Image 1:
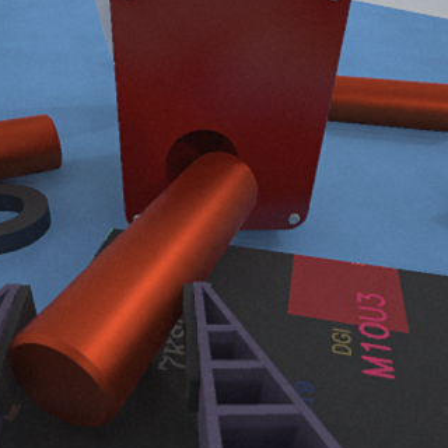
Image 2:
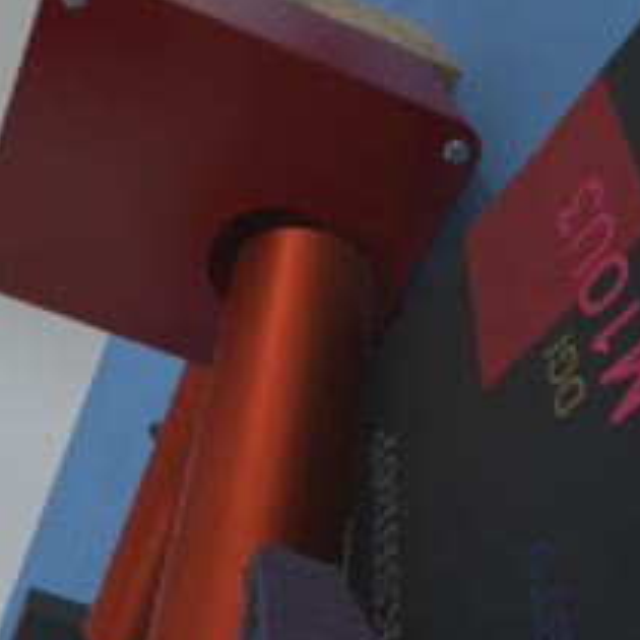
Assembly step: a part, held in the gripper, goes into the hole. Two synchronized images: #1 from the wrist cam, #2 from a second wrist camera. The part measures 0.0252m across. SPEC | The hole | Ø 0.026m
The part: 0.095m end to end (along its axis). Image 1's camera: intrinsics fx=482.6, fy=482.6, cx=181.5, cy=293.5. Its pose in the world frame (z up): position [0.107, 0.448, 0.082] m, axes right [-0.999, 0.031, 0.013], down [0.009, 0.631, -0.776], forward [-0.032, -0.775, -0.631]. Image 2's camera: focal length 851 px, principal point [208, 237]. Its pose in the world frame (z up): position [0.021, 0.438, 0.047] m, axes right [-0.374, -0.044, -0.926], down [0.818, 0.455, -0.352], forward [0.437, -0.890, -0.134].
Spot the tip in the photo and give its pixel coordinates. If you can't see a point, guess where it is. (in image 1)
[222, 186]
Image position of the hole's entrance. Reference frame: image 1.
[202, 166]
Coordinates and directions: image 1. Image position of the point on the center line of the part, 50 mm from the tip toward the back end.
[157, 265]
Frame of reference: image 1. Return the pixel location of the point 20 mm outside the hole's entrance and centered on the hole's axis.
[206, 193]
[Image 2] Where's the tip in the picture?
[304, 267]
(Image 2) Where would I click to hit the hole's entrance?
[272, 266]
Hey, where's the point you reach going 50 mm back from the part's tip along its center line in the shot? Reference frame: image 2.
[259, 532]
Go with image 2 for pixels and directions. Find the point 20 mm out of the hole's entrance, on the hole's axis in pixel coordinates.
[275, 321]
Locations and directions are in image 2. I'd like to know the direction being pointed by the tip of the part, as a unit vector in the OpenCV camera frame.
[0.20, -0.76, 0.62]
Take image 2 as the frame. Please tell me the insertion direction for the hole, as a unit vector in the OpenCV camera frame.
[0.04, -0.45, 0.89]
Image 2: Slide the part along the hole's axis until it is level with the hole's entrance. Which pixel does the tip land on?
[302, 246]
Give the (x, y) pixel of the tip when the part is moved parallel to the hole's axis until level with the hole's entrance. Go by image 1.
[220, 175]
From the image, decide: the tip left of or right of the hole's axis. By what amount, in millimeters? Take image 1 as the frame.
Right, 5.5 mm
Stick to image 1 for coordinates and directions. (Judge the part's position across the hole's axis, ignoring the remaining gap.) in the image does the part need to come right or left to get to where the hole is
left
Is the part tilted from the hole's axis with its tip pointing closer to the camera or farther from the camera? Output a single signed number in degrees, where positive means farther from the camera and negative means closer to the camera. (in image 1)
6
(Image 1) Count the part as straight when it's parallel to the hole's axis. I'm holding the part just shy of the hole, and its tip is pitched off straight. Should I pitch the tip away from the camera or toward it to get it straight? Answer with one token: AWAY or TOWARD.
TOWARD
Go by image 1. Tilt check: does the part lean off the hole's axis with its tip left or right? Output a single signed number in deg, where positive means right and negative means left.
25
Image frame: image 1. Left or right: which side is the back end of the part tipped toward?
Left
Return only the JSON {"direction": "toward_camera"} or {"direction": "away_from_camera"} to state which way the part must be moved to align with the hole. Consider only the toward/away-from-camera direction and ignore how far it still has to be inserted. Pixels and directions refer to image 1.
{"direction": "toward_camera"}
